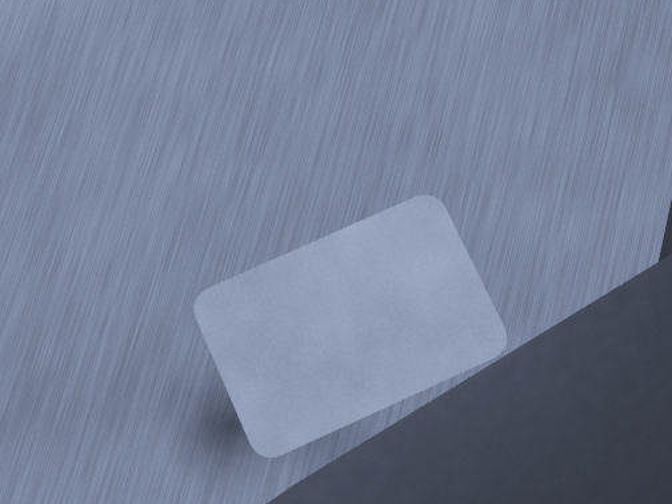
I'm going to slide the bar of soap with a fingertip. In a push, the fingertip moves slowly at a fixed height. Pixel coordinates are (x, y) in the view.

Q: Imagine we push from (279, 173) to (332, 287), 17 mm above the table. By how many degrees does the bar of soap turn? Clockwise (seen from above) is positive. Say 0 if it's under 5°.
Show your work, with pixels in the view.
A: In the view, it goes mostly down.
The center of mass is at (345, 325).
The push's line passes through the center of mass.
Pushing down, through the center of mass, slides it with almost no turn.
Answer: 0
